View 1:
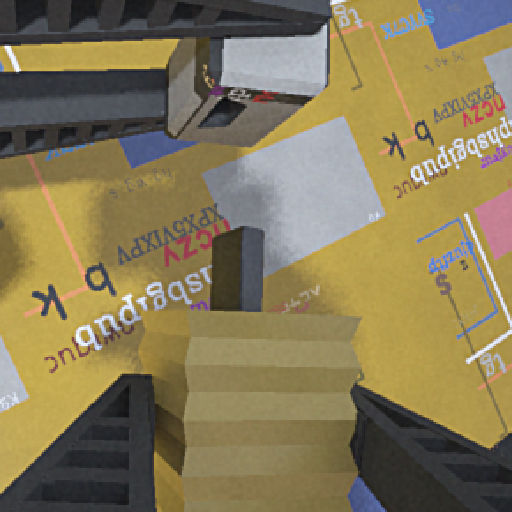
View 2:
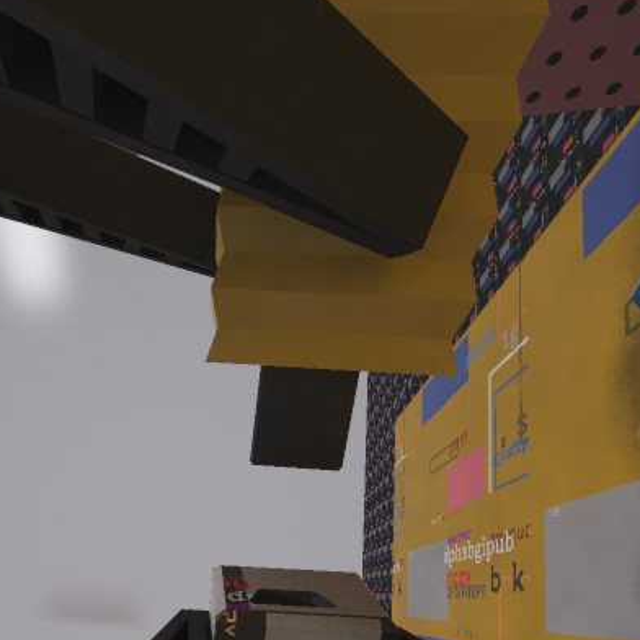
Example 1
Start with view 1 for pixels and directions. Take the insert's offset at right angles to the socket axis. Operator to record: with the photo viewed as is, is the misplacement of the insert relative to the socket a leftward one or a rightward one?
Rightward
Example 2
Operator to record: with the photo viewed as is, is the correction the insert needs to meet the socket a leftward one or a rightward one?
Leftward
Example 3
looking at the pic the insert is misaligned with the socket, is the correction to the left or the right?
to the left
